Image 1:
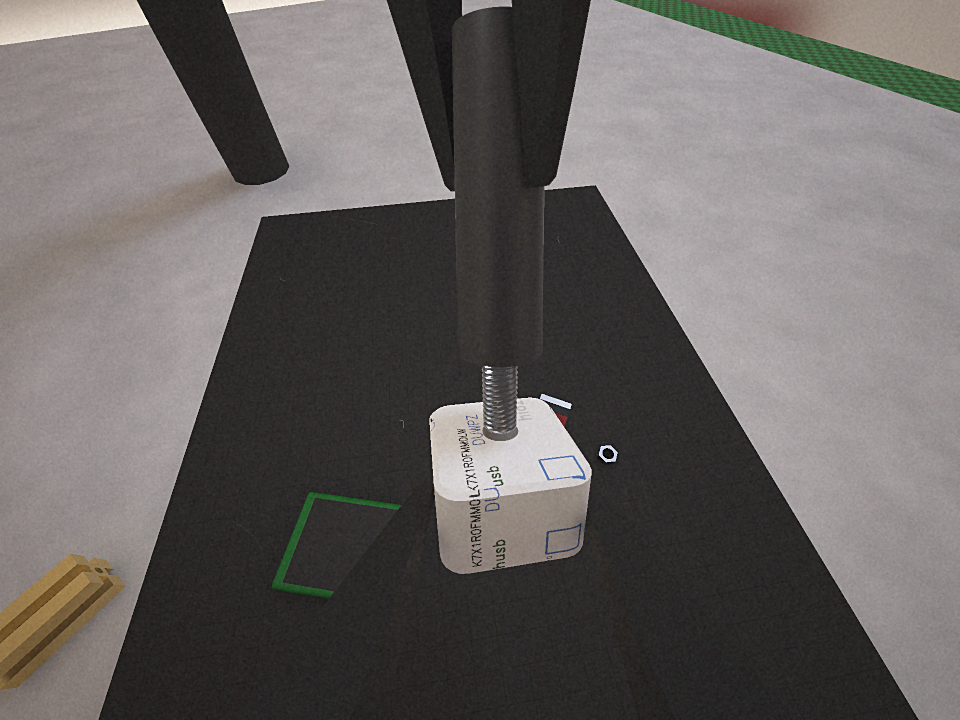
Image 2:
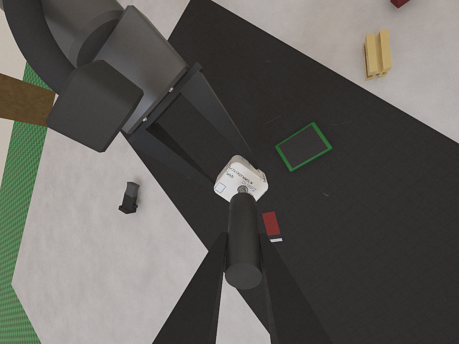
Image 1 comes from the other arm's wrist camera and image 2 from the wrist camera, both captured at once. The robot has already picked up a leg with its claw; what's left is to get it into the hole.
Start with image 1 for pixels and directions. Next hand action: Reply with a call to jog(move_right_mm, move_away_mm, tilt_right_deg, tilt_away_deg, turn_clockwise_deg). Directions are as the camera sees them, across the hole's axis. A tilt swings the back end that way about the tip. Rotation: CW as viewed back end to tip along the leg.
jog(0.1, -0.3, 0, 0, 0)
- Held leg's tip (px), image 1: (499,425)
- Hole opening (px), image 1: (500,430)
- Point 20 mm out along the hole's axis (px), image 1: (500,368)
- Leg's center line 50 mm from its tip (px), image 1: (499,247)
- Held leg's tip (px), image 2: (242,191)
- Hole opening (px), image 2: (242,190)
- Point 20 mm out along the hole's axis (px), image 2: (242,200)
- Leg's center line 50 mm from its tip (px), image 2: (243,223)
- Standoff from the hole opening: 1.6 mm
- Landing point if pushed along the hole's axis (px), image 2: (242,190)
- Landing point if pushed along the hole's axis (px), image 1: (499,430)
